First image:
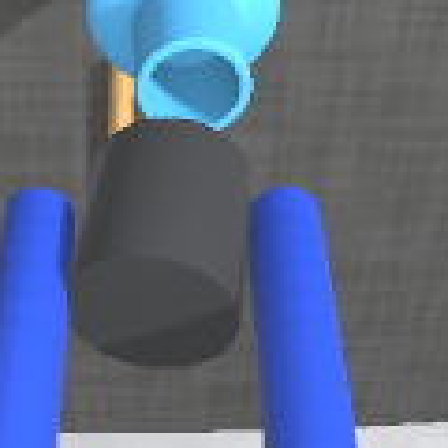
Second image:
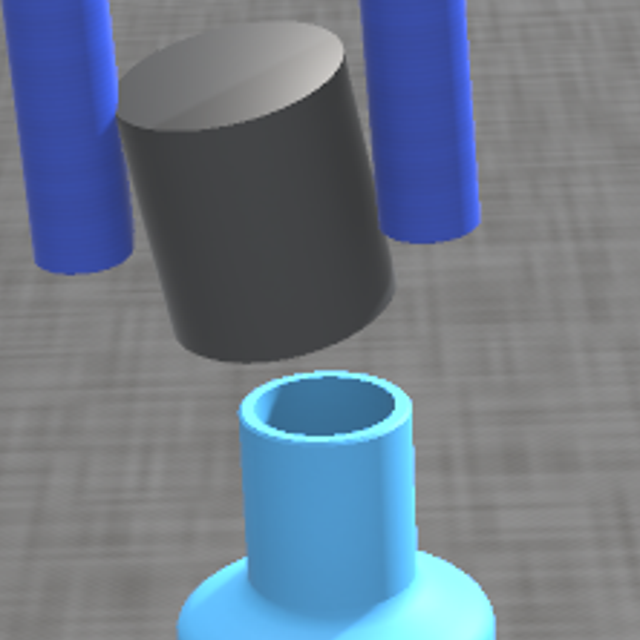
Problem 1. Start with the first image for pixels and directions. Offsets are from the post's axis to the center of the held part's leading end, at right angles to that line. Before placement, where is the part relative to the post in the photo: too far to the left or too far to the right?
It's too far to the left.

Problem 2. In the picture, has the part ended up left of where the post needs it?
Yes

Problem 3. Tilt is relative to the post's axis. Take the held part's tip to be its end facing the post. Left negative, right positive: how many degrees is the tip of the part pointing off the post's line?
10°

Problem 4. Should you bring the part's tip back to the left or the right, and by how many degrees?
The left, 10°

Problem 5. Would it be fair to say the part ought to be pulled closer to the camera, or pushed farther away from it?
pulled

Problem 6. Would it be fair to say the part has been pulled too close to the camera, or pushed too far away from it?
pushed

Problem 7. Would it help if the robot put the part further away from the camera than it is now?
No

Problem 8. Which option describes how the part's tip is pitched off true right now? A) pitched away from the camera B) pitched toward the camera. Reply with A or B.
B

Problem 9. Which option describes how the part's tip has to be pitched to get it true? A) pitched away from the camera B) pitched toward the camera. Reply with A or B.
A
